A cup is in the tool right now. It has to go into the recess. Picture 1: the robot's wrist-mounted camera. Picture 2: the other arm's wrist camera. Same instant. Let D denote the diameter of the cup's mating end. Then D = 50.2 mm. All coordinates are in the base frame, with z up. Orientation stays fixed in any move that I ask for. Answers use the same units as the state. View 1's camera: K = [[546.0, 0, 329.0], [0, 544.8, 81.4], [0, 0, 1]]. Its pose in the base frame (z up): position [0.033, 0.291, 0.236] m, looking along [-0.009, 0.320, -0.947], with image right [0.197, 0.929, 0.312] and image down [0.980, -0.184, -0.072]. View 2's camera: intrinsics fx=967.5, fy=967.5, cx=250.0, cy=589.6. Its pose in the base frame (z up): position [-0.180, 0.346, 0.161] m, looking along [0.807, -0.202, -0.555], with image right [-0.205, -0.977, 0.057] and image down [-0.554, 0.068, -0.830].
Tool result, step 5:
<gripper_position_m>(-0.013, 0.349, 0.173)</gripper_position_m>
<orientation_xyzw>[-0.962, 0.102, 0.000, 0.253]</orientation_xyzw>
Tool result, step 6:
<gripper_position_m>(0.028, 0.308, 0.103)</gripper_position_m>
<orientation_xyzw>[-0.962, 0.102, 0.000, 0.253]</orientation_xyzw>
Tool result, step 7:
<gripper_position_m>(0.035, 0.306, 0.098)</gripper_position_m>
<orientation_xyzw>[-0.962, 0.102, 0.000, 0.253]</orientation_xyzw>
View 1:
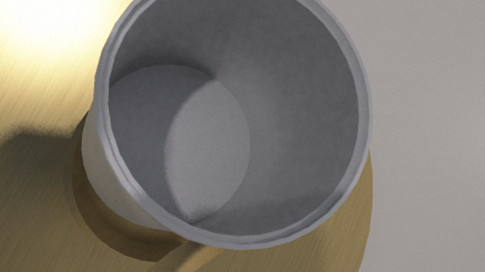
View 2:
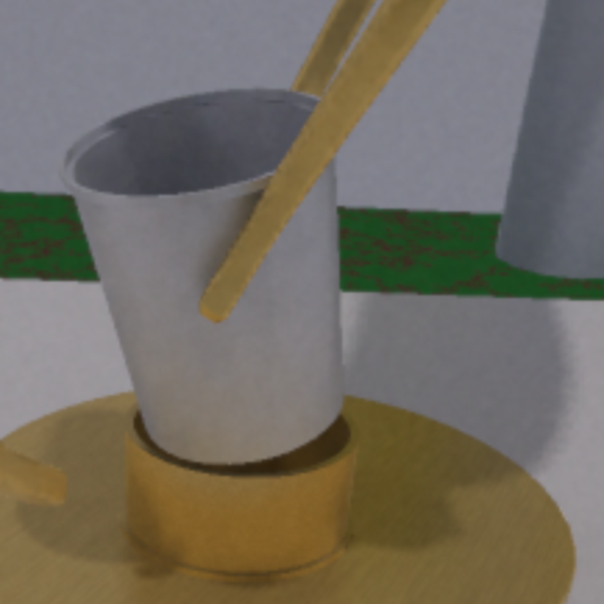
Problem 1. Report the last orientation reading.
[-0.962, 0.102, 0.000, 0.253]
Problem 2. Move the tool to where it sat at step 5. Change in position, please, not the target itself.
(-0.048, 0.043, 0.075)
